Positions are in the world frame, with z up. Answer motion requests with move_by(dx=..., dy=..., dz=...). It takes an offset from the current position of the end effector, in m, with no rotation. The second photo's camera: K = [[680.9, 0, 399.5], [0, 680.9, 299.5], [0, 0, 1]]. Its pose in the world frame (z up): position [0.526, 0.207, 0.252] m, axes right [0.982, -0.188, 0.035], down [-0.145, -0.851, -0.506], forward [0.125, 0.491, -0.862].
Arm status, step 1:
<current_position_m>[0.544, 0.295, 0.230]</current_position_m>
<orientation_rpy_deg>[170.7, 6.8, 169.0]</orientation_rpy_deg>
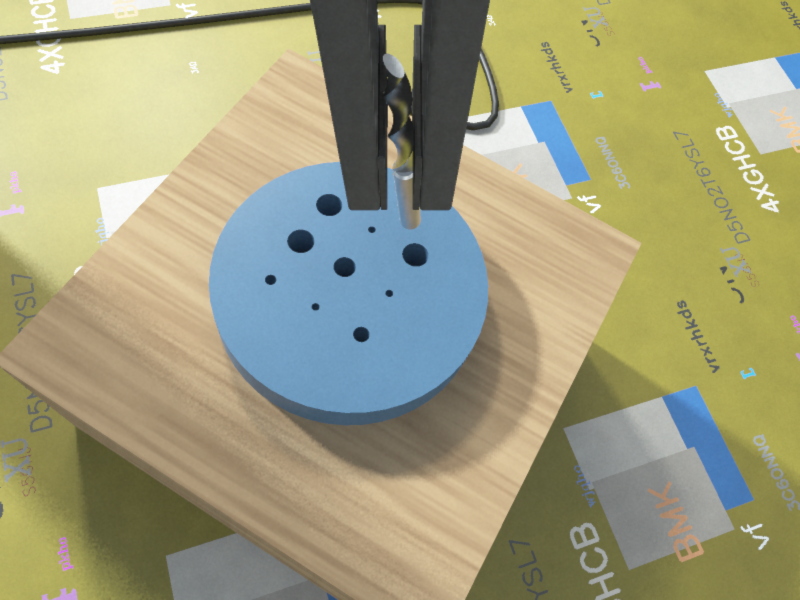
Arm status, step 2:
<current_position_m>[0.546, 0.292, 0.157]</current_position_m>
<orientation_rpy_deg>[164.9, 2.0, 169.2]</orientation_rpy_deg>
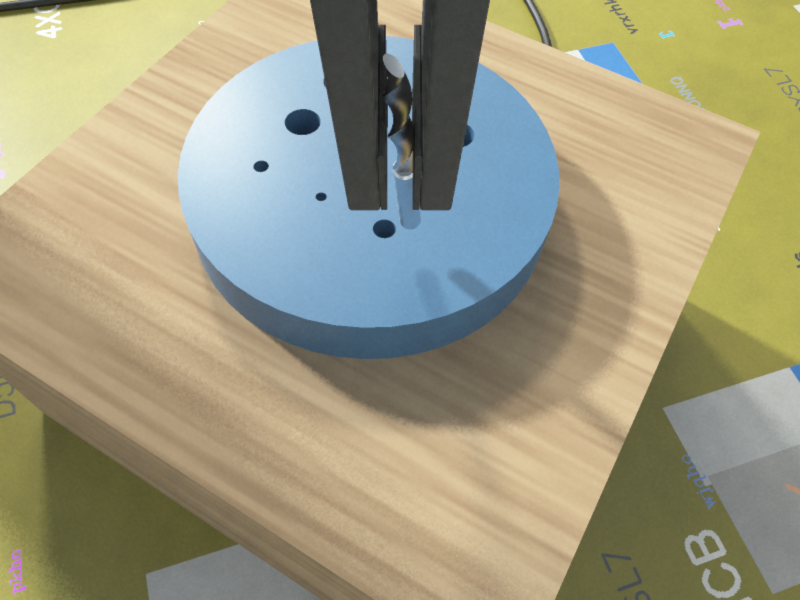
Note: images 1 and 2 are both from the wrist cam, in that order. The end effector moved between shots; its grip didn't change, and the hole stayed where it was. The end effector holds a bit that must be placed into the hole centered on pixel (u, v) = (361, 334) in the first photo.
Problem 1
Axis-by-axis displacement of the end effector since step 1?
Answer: [0.002, -0.003, -0.073]
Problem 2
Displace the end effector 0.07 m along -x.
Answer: move_by(dx=-0.070, dy=0.000, dz=0.000)
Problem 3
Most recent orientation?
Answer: [164.9, 2.0, 169.2]
